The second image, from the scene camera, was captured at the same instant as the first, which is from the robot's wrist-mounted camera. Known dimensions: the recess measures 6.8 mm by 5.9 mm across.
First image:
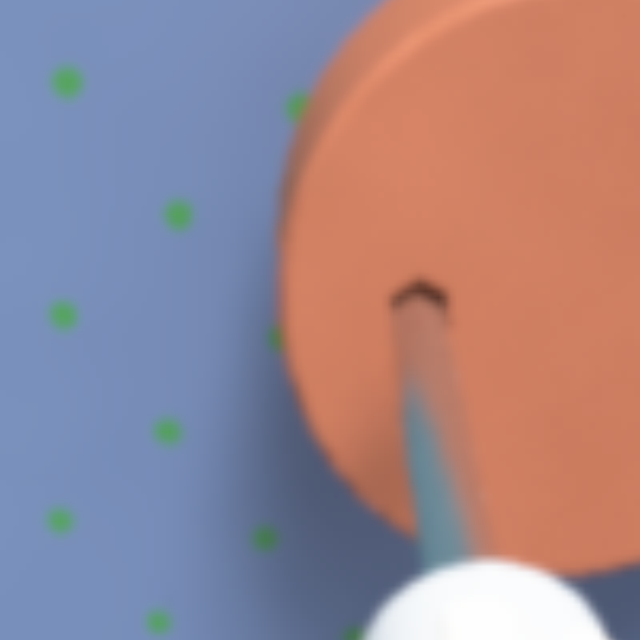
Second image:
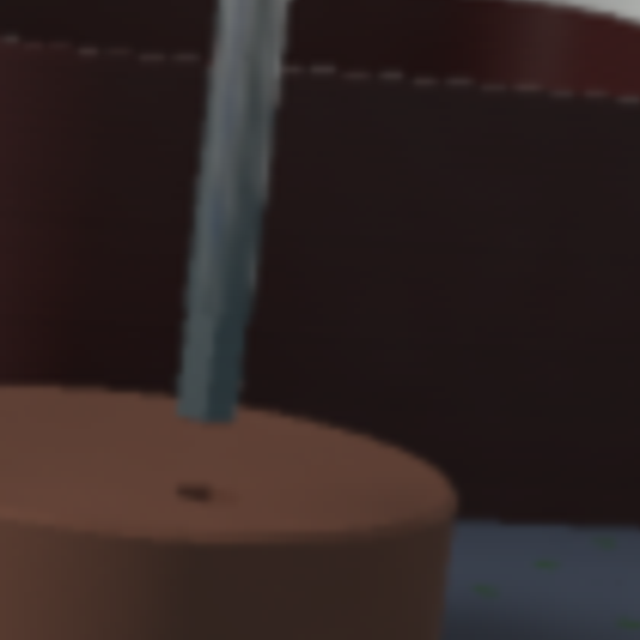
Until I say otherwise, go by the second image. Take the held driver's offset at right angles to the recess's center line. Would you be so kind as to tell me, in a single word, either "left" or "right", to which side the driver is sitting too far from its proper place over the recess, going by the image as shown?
left
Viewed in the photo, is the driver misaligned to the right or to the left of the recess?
Left
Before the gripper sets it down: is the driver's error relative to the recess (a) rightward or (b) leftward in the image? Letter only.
b
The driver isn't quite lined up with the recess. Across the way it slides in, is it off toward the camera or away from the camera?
toward
